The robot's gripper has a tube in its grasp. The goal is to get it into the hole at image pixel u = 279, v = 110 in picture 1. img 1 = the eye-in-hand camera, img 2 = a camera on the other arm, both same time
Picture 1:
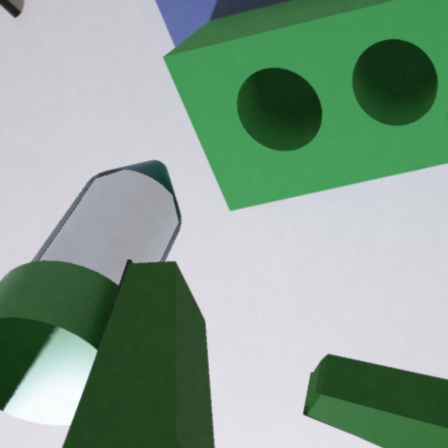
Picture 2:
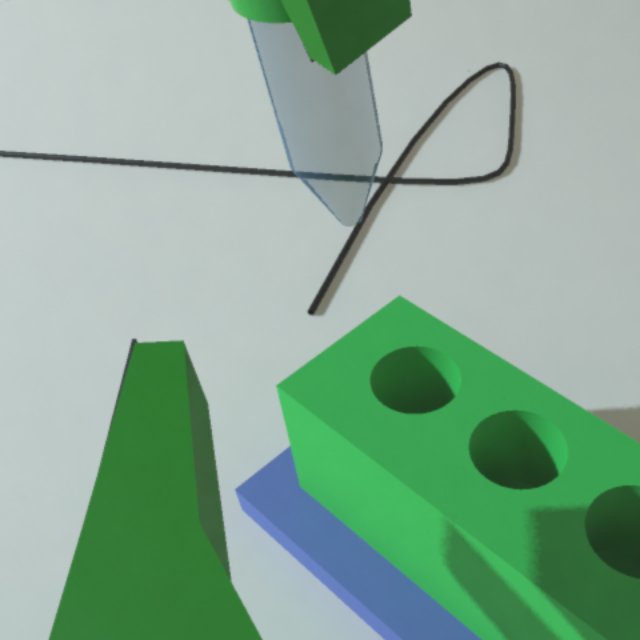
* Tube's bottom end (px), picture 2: (350, 219)
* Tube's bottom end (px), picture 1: (156, 169)
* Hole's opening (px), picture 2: (415, 378)

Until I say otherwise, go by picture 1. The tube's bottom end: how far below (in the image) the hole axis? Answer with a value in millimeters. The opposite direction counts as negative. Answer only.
+1.8
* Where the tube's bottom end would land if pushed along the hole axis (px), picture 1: (200, 118)

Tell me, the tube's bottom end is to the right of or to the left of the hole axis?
Left

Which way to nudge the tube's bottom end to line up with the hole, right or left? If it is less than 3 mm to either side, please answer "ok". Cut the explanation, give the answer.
Right
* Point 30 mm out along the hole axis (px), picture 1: (252, 157)

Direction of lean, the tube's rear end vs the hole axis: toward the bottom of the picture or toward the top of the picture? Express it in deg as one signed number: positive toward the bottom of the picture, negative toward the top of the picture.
+7

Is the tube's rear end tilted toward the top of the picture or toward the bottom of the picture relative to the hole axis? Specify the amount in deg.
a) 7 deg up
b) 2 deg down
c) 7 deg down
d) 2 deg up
c
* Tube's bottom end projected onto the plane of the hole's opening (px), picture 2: (362, 332)
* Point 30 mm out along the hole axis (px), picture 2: (412, 271)
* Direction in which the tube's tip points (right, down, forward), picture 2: [0.11, 0.58, 0.81]
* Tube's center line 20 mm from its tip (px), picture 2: (330, 131)
